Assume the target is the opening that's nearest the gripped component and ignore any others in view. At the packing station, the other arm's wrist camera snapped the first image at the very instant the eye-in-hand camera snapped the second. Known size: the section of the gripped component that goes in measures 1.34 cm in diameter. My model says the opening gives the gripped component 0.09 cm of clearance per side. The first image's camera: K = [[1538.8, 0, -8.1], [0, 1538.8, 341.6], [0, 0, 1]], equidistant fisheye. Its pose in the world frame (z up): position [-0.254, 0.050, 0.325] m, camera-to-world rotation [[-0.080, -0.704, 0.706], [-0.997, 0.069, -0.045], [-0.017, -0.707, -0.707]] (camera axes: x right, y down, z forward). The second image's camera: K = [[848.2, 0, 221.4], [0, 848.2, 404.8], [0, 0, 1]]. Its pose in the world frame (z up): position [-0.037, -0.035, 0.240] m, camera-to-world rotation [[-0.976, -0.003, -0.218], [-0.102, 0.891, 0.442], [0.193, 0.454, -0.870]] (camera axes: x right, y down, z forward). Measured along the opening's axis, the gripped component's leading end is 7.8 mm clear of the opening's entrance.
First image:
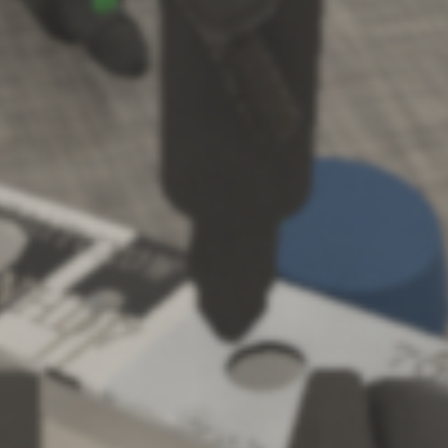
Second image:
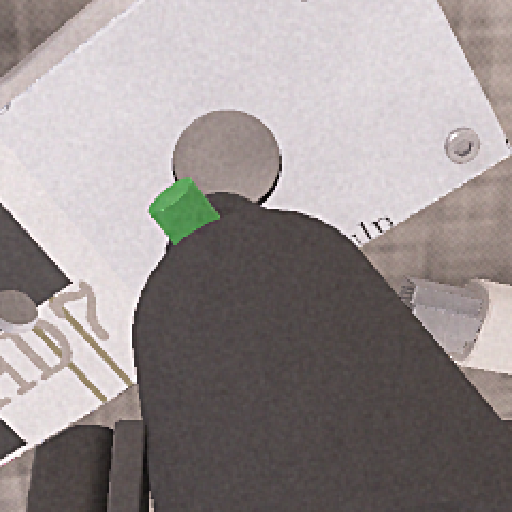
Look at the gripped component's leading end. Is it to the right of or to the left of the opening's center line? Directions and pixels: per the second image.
left
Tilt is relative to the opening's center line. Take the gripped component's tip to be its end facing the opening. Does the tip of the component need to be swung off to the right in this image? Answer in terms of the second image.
Yes.
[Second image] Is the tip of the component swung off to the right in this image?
No.
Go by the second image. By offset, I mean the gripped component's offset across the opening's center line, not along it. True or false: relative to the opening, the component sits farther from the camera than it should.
True
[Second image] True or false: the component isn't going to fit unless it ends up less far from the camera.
True
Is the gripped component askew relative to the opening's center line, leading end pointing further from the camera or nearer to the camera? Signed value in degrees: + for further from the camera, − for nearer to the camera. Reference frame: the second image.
5
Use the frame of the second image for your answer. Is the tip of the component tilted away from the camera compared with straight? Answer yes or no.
yes
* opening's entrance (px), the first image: (265, 365)
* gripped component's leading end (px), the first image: (230, 333)
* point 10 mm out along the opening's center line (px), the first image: (261, 322)
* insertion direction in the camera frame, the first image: [0.18, 0.80, 0.58]
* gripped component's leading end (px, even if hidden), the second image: (212, 225)
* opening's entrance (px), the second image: (226, 165)
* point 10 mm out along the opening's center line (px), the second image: (227, 192)
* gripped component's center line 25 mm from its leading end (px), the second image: (244, 297)
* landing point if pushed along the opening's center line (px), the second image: (212, 203)
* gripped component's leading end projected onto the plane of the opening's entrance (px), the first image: (234, 367)
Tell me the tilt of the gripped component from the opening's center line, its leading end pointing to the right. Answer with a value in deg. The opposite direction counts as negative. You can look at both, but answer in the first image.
-7
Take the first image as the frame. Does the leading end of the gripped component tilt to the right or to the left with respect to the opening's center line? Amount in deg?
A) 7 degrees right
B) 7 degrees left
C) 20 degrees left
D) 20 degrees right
B
